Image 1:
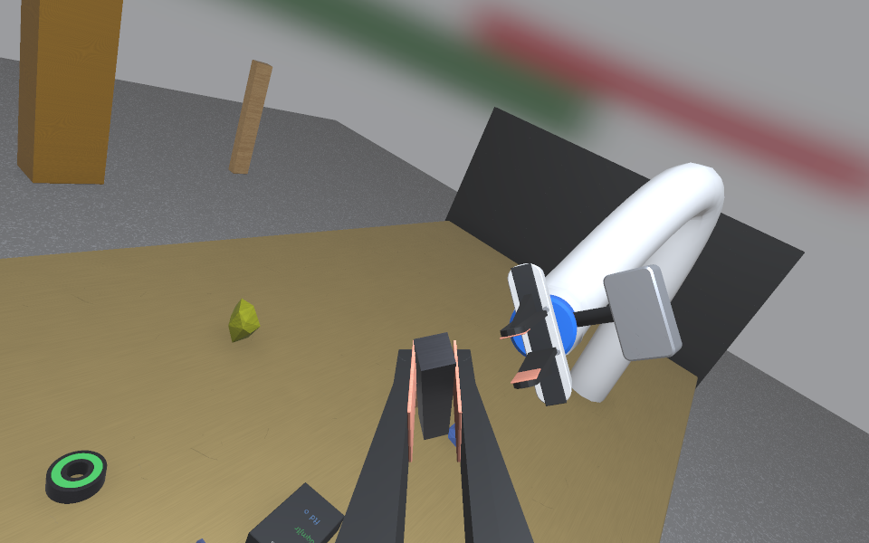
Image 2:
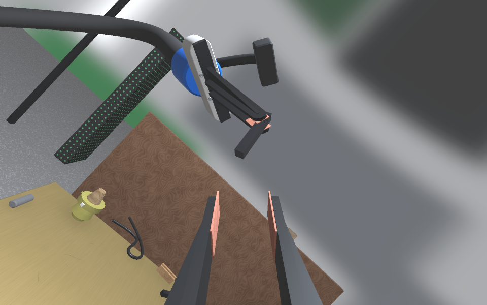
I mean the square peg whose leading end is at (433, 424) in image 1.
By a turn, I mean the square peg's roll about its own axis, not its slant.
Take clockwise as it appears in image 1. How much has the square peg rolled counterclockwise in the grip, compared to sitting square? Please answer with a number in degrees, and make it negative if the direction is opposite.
14
